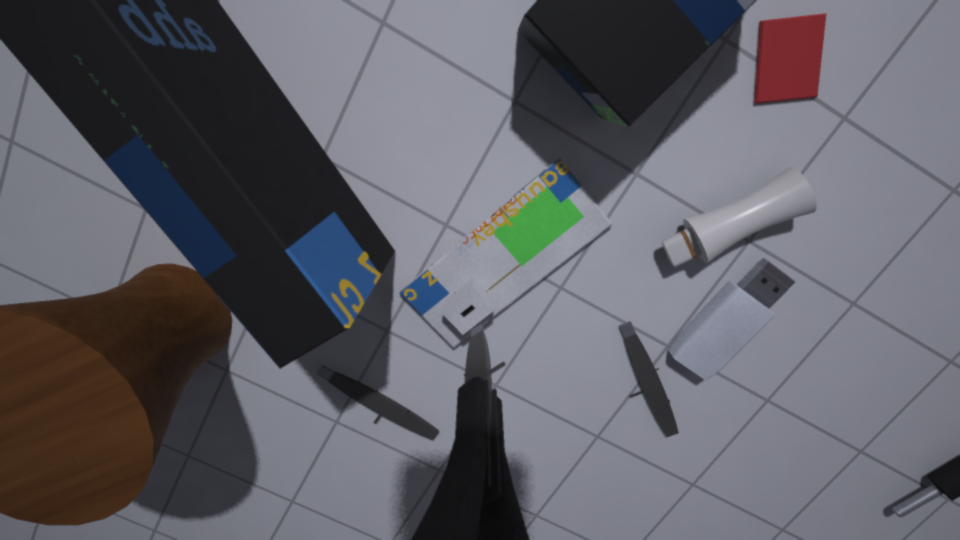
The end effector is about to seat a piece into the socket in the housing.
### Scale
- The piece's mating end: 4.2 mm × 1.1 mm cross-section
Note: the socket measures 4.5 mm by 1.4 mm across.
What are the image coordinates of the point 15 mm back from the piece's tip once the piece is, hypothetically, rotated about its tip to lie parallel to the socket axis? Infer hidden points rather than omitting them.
[475, 351]
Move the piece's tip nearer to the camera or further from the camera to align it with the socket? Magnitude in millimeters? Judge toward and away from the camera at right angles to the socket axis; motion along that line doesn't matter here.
nearer, 1.5 mm
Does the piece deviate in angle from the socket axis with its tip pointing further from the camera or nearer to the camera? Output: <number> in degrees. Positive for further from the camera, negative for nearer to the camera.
-2
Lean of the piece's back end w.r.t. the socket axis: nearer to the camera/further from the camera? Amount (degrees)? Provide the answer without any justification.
further, 2 degrees
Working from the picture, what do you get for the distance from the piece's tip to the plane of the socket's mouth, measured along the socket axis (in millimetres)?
8.3 mm
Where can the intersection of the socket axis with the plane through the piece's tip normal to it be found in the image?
[466, 322]
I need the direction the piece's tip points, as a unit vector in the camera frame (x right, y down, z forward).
[-0.01, -0.38, 0.93]
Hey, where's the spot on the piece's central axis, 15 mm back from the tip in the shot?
[477, 353]
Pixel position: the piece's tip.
[477, 327]
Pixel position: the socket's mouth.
[467, 311]
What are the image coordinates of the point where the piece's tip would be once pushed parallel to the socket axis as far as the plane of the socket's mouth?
[478, 316]
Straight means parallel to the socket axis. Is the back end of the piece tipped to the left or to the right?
right
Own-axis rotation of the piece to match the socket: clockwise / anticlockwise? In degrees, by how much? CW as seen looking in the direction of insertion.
anticlockwise, 5 degrees
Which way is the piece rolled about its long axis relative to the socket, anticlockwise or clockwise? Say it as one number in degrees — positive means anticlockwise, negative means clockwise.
-5
